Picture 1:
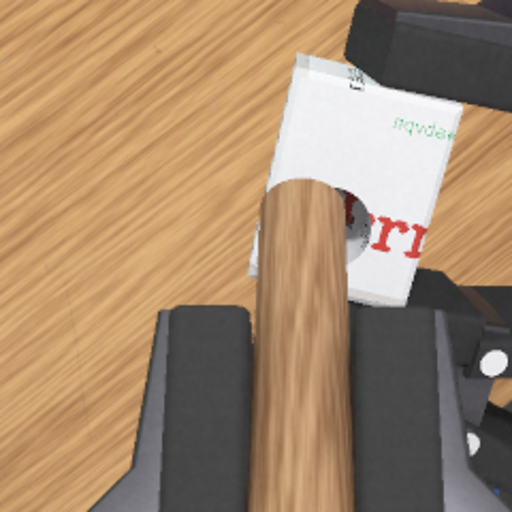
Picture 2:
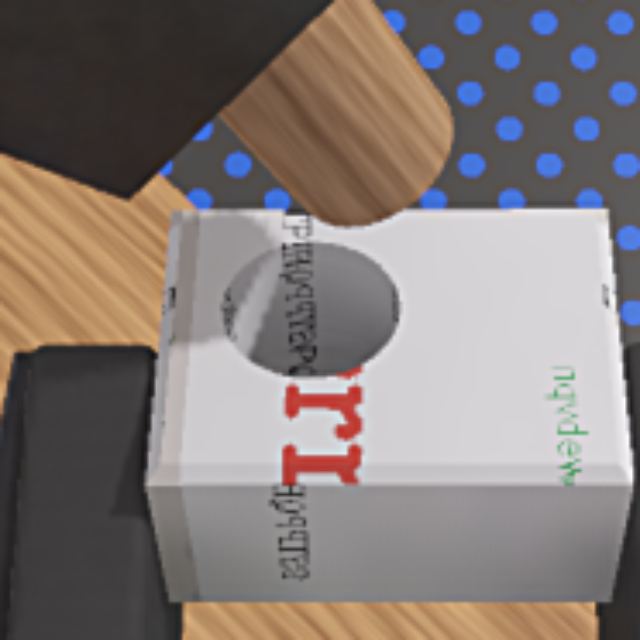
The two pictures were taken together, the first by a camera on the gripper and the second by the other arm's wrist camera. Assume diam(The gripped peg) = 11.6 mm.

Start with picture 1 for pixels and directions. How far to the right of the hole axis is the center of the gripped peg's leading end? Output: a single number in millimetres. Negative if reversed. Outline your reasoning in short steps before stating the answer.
Tip at (302, 207), hole at (329, 228)
Gap along the axis ≈ 9.4 mm
Pushed straight in, it lands at (302, 190)
Its miss has a component of 26.1 px to the left
Scale that way ≈ 6.93 px/mm
Offset = 26.1 / 6.93 = 3.8 mm
Final answer: -3.8
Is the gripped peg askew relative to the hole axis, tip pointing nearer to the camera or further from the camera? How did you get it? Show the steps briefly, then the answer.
Tip at (302, 207)
30 mm back along its center line: (301, 380)
If it were straight, that would be at (299, 278)
The difference has a component of 112.0 px further from the camera
At about 8.17 px/mm, that's 112.0 / 8.17 = 13.7 mm
Its tail end leans asin(13.7 / 30) = 27° that way, so its tip points nearer to the camera
Final answer: Nearer
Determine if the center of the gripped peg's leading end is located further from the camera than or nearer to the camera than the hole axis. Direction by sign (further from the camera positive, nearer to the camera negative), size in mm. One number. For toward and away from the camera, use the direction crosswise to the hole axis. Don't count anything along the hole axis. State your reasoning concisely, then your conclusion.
Picture 1: tip at (302, 207), hole at (329, 228)
Picture 2: tip at (377, 157), hole at (311, 308)
Let g be the gap along the axis, d the offset away from picture 1's camera, and s the offset to the right in picture 1
s ≈ -3.8 mm
In picture 1 it looks -3.0 mm out along the axis: 0.28 g + 0.96 d + 0.04 s = -3.0
In picture 2 it looks 9.6 mm out along the axis: 0.64 g - 0.14 d - 0.75 s = 9.6
Solving: g = 9.3 mm, d = -5.7 mm
Final answer: -5.7
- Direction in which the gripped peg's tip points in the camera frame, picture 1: [0.01, -0.76, 0.65]
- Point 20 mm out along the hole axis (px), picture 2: (298, 91)
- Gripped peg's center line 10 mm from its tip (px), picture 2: (303, 68)
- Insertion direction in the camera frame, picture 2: [0.01, 0.57, 0.82]
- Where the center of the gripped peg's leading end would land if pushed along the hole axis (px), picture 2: (377, 252)
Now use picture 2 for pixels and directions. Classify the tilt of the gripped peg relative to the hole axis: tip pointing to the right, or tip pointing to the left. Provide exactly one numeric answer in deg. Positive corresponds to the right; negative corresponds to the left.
27
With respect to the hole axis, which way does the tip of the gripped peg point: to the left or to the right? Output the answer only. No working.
Right
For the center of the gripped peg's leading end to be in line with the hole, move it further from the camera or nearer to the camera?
Nearer
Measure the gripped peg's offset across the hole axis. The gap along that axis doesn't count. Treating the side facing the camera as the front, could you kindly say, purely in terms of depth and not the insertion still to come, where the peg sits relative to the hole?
Behind it
